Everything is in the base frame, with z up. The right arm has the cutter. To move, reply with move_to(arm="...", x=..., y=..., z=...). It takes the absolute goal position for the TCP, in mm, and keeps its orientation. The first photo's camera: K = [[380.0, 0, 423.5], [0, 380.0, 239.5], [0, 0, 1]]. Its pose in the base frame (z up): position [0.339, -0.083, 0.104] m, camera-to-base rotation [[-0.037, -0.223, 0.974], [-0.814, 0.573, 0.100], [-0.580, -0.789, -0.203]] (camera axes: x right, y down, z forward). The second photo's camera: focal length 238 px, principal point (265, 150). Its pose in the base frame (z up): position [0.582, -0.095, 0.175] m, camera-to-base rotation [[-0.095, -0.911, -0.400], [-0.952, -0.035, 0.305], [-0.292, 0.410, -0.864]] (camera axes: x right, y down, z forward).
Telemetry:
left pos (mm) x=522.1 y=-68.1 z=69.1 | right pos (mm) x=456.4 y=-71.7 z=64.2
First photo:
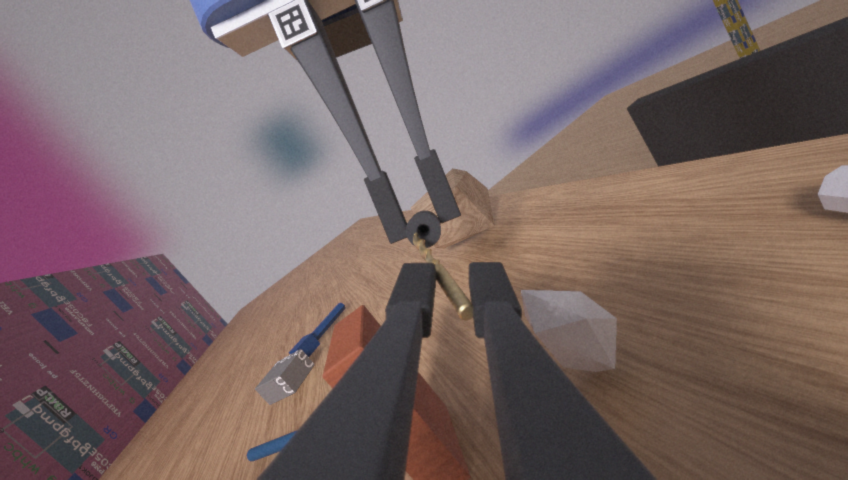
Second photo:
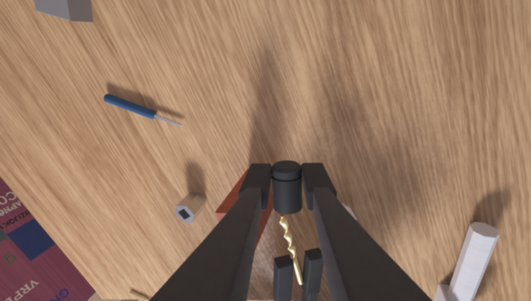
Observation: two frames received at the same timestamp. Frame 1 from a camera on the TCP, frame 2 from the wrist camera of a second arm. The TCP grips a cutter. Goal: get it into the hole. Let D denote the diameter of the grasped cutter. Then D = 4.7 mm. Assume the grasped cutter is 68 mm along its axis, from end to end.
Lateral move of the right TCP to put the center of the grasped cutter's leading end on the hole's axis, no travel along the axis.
move_to(arm="right", x=456.4, y=-75.5, z=64.4)
